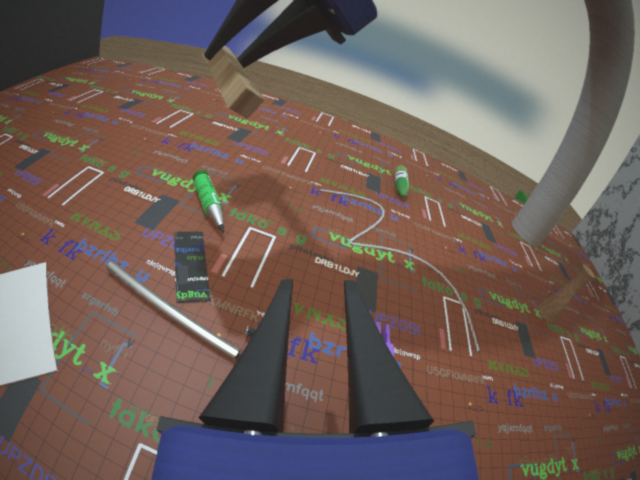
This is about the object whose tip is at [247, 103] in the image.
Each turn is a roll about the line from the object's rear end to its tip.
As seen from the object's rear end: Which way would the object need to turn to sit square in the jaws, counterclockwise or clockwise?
counterclockwise

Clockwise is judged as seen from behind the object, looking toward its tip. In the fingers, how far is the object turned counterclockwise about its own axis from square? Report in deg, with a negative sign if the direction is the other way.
-5

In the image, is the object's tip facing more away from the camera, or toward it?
toward
